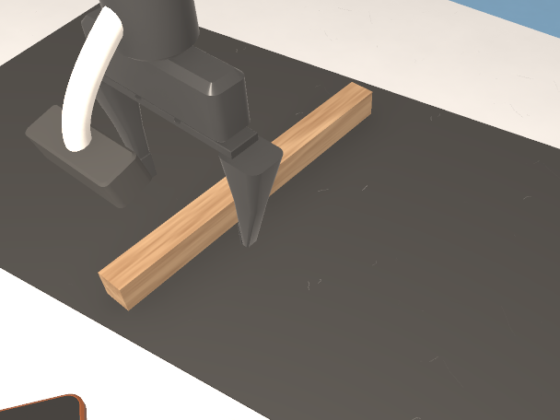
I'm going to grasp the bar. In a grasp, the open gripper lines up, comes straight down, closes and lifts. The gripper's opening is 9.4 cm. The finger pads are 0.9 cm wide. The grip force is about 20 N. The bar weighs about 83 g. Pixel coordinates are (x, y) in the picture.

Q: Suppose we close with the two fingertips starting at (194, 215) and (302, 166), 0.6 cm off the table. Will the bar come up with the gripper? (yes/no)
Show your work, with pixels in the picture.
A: Way in: a finger hits the bar at (299, 145).
Answer: no
